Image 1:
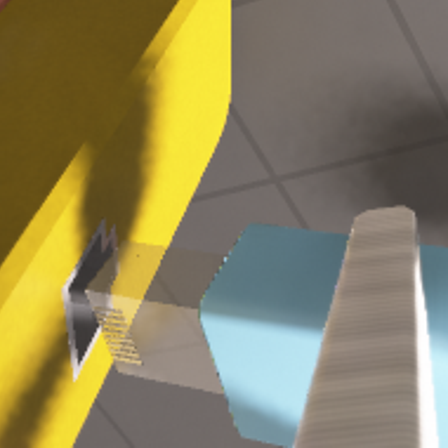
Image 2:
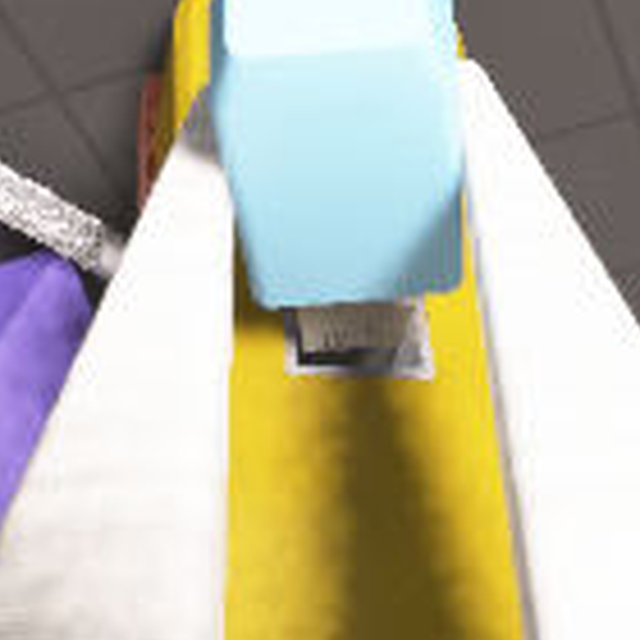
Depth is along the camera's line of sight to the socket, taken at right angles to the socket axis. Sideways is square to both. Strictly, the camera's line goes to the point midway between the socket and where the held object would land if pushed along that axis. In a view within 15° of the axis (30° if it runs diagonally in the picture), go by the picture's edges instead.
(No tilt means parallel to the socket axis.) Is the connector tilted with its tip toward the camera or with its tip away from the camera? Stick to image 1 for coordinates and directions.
It's tilted 18° with its tip away from the camera.
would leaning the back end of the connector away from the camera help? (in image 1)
yes
